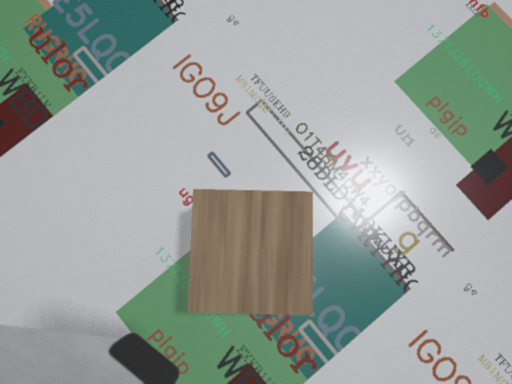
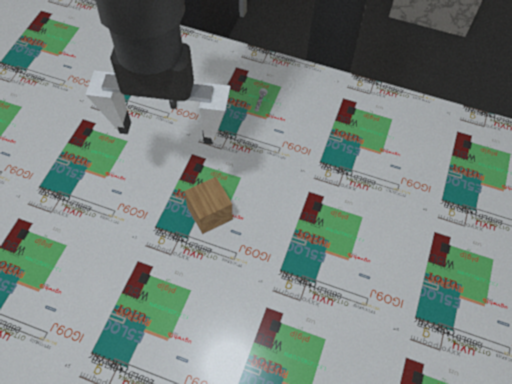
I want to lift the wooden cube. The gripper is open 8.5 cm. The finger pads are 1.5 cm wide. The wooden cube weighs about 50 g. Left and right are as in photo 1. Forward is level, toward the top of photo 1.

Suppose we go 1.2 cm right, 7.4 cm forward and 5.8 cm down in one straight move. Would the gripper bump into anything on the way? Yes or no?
No
